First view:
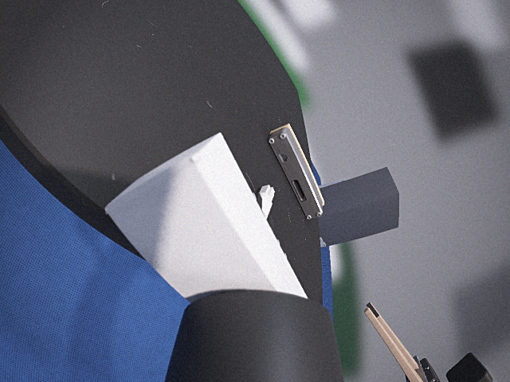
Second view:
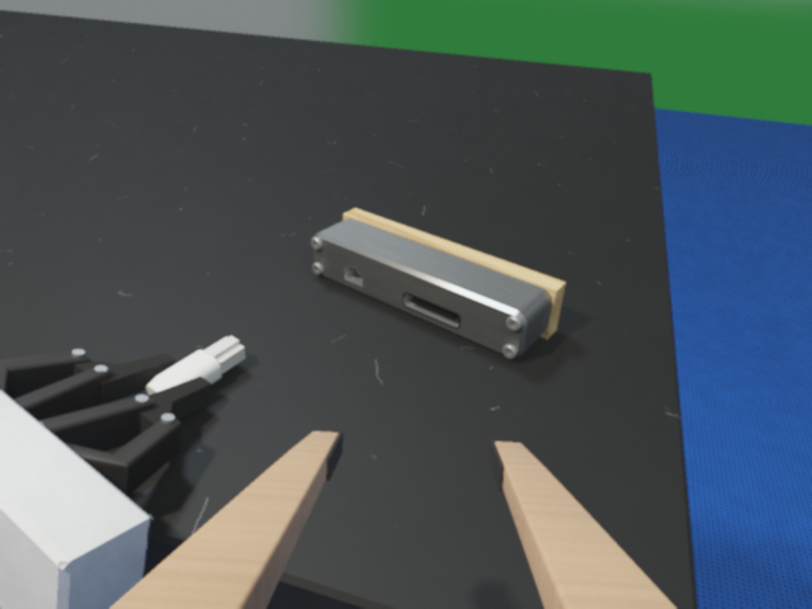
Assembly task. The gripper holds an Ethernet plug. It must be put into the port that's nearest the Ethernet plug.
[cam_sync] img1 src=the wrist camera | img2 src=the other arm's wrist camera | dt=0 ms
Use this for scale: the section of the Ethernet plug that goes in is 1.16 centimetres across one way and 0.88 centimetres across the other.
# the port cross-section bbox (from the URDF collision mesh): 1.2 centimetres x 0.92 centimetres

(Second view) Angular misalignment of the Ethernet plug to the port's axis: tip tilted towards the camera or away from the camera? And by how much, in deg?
0.0 degrees

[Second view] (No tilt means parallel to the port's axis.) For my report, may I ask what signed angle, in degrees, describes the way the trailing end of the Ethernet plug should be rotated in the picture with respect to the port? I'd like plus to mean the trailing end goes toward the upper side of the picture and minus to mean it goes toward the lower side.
+2.3°

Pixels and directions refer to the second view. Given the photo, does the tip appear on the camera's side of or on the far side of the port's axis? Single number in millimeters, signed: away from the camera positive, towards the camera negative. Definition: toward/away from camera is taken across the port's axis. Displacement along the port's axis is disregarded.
+0.7
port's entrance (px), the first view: (283, 157)
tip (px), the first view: (268, 190)
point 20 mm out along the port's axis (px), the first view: (280, 164)
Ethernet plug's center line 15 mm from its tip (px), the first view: (264, 199)
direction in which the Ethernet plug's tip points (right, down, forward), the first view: [0.29, -0.54, 0.79]
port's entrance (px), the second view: (353, 277)
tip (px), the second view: (236, 347)
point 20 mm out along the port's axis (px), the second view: (328, 291)
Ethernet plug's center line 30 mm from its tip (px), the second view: (182, 381)
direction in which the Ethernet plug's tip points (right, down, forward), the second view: [0.58, -0.44, 0.68]
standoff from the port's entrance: 82.0 mm
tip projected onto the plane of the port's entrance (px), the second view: (353, 278)
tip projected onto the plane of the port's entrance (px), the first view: (282, 158)

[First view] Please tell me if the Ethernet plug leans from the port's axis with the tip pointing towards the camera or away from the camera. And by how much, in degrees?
towards, 2.3 degrees
